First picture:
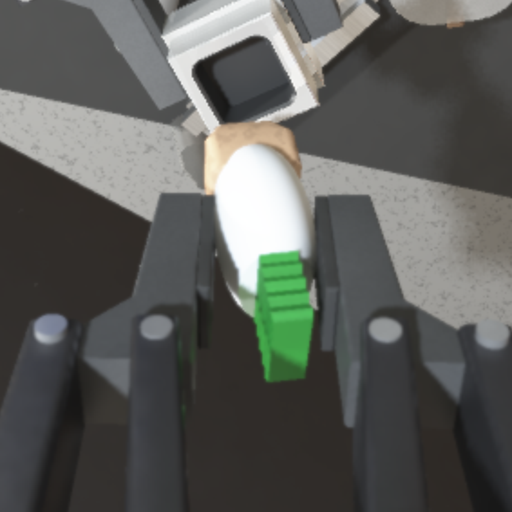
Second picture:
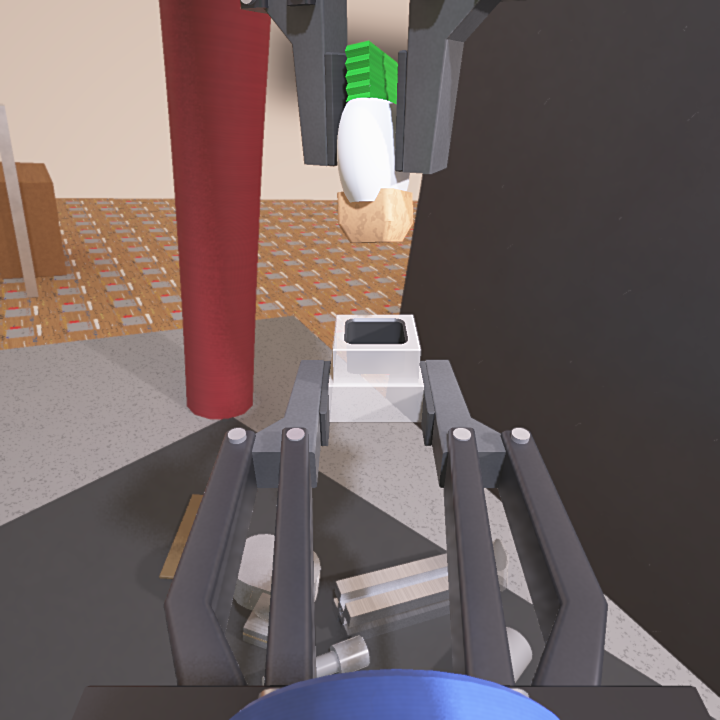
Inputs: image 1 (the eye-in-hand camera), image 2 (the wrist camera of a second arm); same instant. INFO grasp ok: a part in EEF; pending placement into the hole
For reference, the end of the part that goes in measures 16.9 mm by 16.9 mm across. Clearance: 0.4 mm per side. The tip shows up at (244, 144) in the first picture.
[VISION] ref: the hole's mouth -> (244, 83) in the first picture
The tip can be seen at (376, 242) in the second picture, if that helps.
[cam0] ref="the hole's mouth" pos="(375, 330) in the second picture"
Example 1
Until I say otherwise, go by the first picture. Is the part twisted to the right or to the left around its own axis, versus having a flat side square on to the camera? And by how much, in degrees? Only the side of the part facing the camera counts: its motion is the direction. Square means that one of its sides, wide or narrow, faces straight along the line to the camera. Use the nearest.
right, 11 degrees

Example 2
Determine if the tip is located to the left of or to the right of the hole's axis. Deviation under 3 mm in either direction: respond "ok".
ok

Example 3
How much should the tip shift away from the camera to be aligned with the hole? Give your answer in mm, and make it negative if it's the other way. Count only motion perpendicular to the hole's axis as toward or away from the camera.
0.4

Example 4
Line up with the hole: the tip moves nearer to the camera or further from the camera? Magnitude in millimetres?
further, 0.4 mm

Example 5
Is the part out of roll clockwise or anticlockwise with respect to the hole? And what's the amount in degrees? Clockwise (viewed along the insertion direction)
clockwise, 27 degrees

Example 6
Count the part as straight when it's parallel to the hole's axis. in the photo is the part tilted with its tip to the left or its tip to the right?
left

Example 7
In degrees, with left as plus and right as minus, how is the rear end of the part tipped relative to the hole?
-9°

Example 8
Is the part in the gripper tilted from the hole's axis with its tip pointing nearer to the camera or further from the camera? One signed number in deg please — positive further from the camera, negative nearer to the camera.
-15

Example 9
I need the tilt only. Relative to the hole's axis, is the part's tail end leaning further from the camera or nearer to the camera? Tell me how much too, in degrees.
further, 15 degrees
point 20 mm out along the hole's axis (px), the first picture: (244, 126)
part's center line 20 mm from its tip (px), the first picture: (260, 220)
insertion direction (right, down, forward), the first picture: [0.02, -0.52, 0.85]
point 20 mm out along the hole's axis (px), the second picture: (376, 268)
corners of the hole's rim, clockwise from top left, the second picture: (347, 319), (402, 319), (406, 343), (346, 343)
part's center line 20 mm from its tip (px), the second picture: (375, 167)
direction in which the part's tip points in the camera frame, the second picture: [0.02, 0.98, 0.20]
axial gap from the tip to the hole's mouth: 27.8 mm
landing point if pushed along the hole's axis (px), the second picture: (375, 331)
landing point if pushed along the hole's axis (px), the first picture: (244, 82)

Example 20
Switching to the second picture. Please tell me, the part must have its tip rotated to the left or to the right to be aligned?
To the left.

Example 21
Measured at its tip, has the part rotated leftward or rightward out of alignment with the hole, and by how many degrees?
Rightward, 2°
